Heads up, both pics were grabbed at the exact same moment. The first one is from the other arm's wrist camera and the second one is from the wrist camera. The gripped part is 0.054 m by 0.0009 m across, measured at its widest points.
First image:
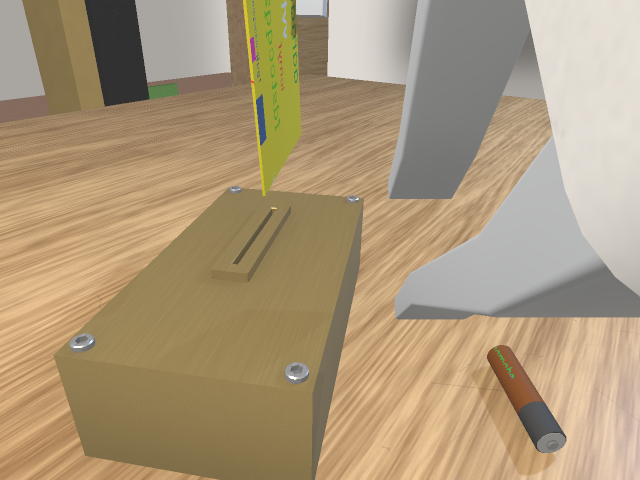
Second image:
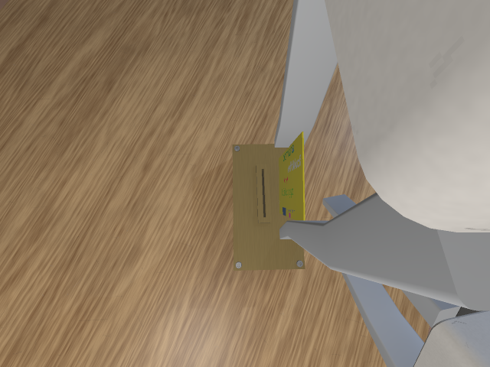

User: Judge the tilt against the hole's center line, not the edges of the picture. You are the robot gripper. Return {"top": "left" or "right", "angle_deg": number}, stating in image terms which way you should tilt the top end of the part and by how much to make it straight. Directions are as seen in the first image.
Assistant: {"top": "right", "angle_deg": 3}

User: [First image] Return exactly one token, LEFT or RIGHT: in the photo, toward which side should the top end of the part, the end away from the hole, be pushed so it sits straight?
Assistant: RIGHT

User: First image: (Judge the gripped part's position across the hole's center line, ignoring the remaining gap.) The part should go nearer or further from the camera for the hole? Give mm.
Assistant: Further, 3.3 mm.

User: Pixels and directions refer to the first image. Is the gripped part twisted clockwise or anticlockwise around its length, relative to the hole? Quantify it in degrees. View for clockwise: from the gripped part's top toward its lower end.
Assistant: 1 degree clockwise

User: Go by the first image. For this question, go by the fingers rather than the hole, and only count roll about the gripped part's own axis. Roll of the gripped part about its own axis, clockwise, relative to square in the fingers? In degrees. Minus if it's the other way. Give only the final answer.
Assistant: 0

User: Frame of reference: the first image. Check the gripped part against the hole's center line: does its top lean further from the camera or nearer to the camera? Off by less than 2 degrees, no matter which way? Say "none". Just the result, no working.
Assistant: Nearer
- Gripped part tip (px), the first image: (284, 161)
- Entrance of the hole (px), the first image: (256, 232)
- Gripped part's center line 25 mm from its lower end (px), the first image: (280, 98)
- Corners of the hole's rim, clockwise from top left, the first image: (271, 208), (275, 208), (237, 263), (232, 262)
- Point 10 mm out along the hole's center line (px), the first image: (255, 210)
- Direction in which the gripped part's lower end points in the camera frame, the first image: [0.01, 0.80, 0.59]
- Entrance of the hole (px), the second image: (263, 192)
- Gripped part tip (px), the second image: (279, 185)
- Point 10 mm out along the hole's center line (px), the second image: (264, 190)
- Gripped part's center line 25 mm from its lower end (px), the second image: (284, 183)
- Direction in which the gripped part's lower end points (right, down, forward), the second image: [0.00, 0.07, 1.00]
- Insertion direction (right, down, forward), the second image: [0.00, 0.23, 0.97]
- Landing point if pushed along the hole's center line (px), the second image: (275, 191)
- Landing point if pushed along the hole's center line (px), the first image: (285, 234)
